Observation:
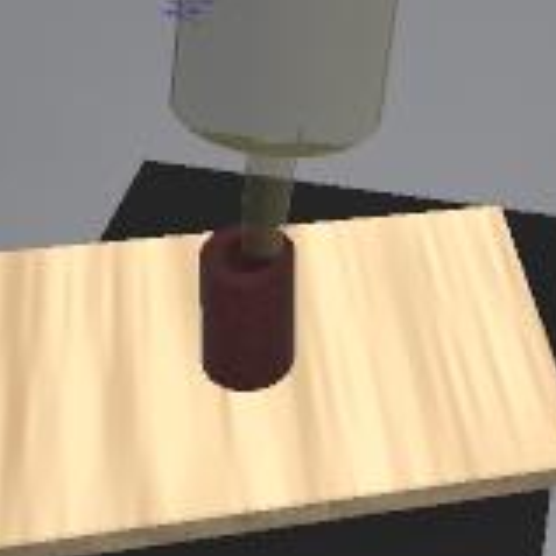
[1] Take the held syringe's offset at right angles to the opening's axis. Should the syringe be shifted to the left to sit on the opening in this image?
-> Yes
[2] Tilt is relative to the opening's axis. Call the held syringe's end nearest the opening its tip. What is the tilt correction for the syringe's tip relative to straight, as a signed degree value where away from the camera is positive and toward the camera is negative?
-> +8°
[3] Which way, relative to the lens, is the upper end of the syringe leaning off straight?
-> Away from the lens
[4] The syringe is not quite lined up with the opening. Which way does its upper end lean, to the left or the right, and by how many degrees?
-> To the right, 6°
